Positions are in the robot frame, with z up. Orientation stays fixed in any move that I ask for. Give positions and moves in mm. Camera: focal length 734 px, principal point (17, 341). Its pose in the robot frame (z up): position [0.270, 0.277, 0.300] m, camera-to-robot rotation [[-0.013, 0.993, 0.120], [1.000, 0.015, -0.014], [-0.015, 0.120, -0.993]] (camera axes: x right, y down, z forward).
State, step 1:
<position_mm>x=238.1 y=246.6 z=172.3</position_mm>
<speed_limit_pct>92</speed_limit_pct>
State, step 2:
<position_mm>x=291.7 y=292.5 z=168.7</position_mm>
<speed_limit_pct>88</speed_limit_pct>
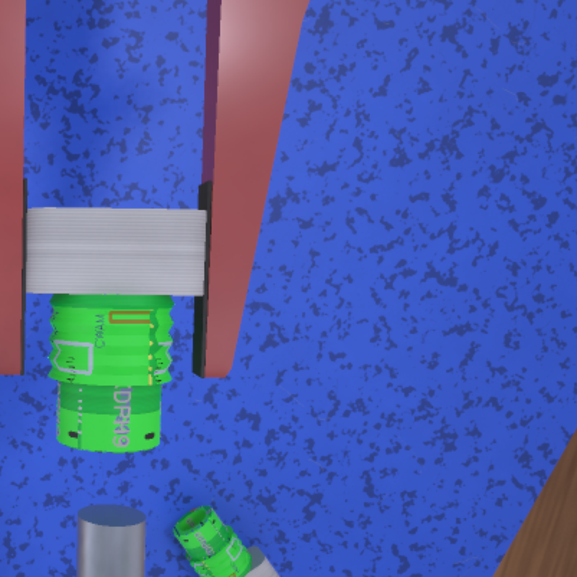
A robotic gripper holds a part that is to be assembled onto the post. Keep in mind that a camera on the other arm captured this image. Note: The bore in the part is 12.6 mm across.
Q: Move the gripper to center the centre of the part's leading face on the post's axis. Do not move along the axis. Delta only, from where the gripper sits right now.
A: x=-0.3 y=-0.2 z=10.5
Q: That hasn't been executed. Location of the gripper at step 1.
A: x=238.1 y=246.6 z=172.3
